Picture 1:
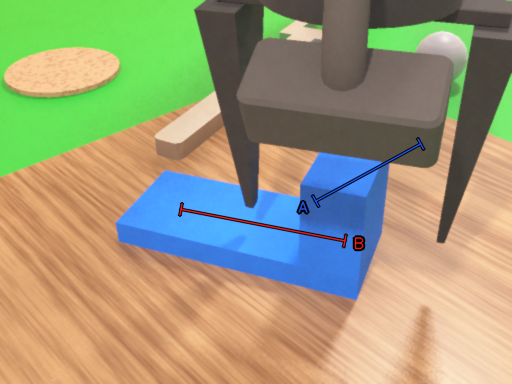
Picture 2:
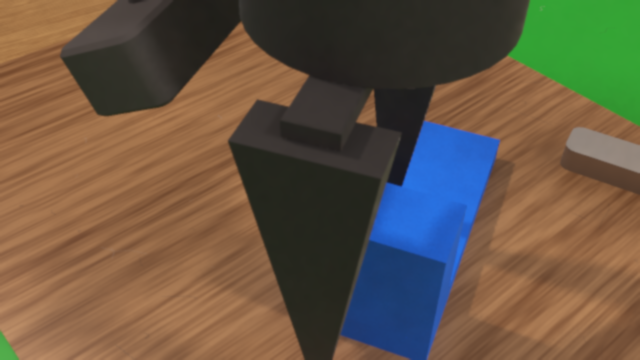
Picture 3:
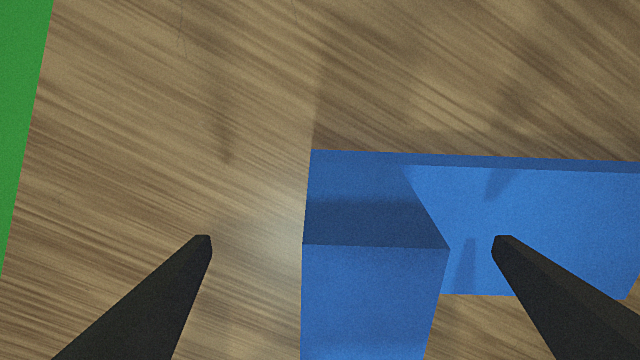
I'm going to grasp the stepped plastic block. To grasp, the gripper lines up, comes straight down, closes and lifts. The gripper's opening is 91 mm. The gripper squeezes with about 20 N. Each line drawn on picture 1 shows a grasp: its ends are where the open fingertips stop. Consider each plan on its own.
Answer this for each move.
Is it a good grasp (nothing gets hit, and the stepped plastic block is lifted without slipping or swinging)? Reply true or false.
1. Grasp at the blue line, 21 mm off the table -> false
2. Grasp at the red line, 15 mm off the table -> false
